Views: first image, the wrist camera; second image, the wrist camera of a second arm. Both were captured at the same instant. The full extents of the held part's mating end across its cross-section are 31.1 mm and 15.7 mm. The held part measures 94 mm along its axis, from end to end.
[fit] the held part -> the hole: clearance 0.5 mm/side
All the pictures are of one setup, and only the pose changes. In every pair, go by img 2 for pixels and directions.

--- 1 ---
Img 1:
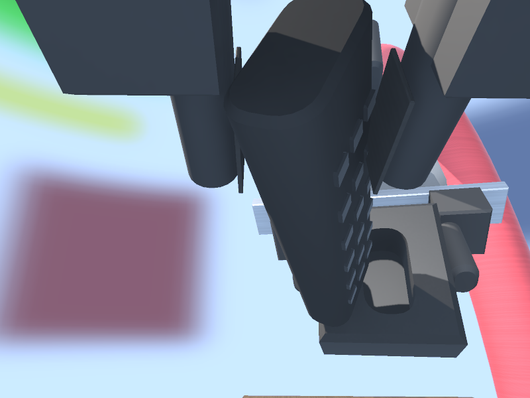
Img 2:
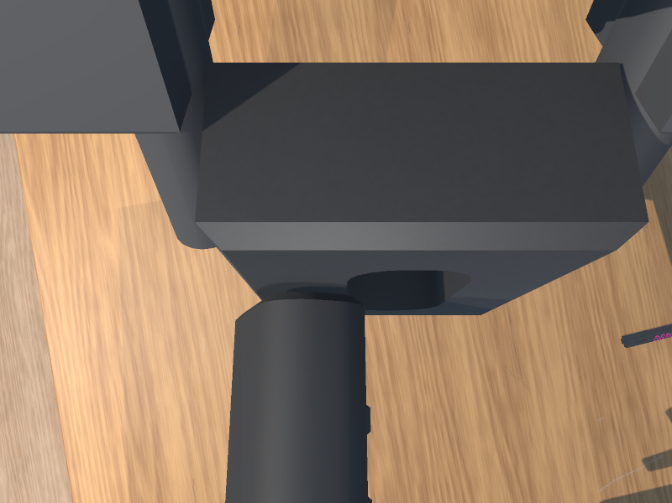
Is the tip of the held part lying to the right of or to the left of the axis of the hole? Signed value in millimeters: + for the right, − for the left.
-17
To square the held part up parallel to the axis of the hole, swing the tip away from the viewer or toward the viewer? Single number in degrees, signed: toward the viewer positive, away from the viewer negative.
0
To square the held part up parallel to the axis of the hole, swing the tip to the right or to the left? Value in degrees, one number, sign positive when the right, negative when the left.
0
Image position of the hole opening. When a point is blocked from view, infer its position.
[399, 294]
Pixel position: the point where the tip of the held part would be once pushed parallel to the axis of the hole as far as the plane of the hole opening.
[294, 300]

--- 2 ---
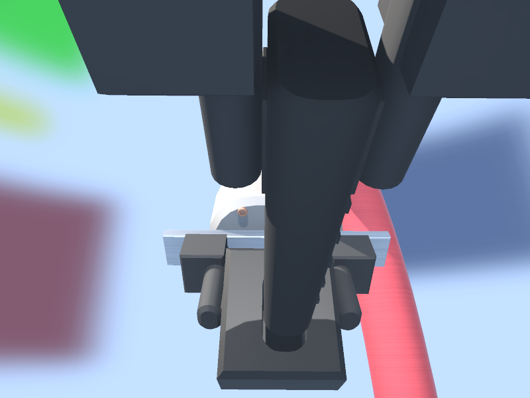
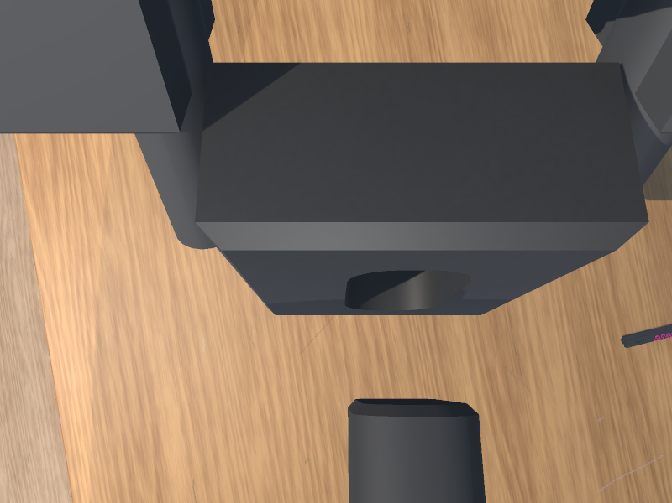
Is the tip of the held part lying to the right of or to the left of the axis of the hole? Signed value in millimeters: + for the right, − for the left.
0
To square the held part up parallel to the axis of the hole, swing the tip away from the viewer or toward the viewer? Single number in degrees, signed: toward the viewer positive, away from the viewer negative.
0
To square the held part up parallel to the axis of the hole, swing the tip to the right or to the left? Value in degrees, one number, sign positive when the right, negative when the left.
0
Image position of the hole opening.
[399, 294]
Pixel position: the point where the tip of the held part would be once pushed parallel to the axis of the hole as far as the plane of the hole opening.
[399, 294]

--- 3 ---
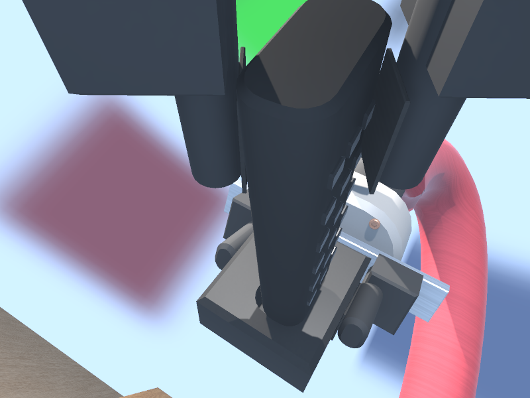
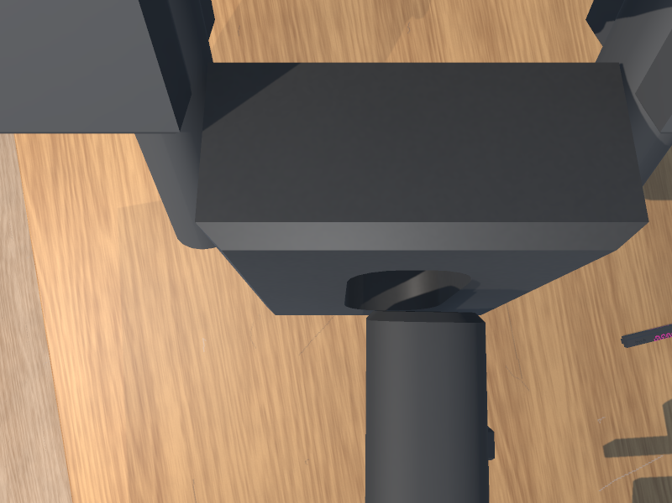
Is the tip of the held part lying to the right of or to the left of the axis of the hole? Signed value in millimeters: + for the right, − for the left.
3
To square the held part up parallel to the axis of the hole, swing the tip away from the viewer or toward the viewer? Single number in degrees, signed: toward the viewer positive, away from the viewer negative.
-9
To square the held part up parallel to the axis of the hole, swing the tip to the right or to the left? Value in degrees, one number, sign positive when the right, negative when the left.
-2
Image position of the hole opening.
[399, 294]
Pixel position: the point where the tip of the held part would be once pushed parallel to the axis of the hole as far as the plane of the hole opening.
[416, 296]
